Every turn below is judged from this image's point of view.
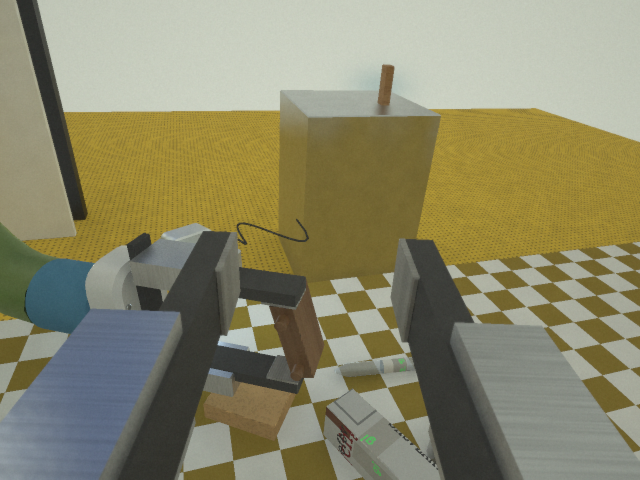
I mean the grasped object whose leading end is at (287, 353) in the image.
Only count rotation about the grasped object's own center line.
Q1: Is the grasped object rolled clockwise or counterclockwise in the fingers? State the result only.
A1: counterclockwise
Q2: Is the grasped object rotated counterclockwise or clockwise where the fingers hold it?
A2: counterclockwise
